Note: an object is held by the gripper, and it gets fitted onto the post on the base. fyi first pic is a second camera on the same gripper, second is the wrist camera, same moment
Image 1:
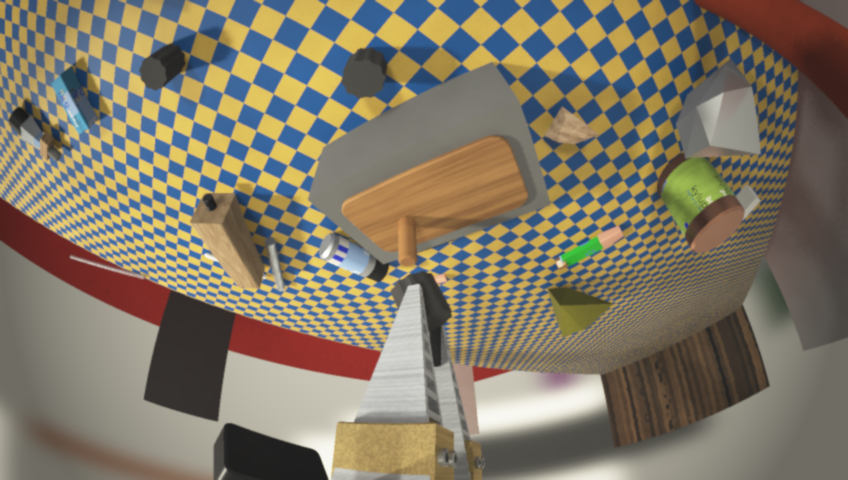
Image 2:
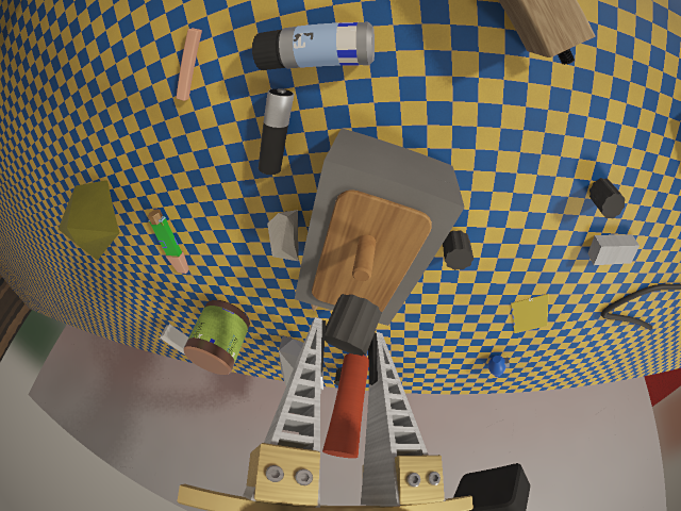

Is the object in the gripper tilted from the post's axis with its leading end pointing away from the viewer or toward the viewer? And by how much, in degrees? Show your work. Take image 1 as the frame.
Leading end at (412, 285)
10 mm back along its center line: (421, 304)
If it were straight, that would be at (413, 306)
The difference has a component of 0.2 px toward the viewer
At about 1.03 px/mm, that's 0.2 / 1.03 = 0.2 mm
Its tail end leans asin(0.2 / 10) = 1° that way, so its leading end points away from the viewer
Answer: away, 1 degree
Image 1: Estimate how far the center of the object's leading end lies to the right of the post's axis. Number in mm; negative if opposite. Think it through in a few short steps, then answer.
Leading end at (412, 285), post at (407, 262)
Gap along the axis ≈ 14.0 mm
Pushed straight on, it lands at (411, 258)
Its miss has a component of 3.3 px to the right
Scale that way ≈ 2.21 px/mm
Offset = 3.3 / 2.21 = 1.5 mm
Answer: 1.5
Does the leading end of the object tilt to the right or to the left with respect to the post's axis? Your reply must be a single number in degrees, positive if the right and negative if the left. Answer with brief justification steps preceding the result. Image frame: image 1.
Leading end at (412, 285)
10 mm back along its center line: (421, 304)
If it were straight, that would be at (413, 306)
The difference has a component of 8.6 px to the right
At about 2.45 px/mm, that's 8.6 / 2.45 = 3.5 mm
Its tail end leans asin(3.5 / 10) = 20° that way, so its leading end points to the left
Answer: -20
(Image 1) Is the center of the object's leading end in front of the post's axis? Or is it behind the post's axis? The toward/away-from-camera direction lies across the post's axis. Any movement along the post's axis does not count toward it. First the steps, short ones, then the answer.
Image 1: leading end at (412, 285), post at (407, 262)
Image 2: leading end at (360, 305), post at (361, 276)
Let g be the gap along the axis, d the offset away from image 1's camera, and s the offset to the right in image 1
s ≈ 1.5 mm
In image 1 it looks 9.9 mm out along the axis: 0.84 g + 0.55 d = 9.9
In image 2 it looks 12.4 mm out along the axis: 0.74 g - 0.42 d + 0.53 s = 12.4
Solving: g = 13.9 mm, d = -3.2 mm
Answer: in front
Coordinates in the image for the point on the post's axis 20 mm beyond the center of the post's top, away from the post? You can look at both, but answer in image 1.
(409, 301)
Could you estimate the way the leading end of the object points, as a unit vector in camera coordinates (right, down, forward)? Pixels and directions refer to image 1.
[-0.40, -0.72, 0.56]
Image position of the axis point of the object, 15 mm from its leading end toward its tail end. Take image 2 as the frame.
(346, 337)
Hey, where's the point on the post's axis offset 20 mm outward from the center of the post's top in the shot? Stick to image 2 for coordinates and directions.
(355, 312)
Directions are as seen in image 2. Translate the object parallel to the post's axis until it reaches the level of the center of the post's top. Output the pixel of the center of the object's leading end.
(364, 281)
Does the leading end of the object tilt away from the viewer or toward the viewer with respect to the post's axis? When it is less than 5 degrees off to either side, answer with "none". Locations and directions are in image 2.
toward
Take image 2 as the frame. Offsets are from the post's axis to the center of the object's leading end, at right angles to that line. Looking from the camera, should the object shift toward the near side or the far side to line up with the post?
Near side
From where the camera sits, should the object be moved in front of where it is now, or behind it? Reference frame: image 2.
in front
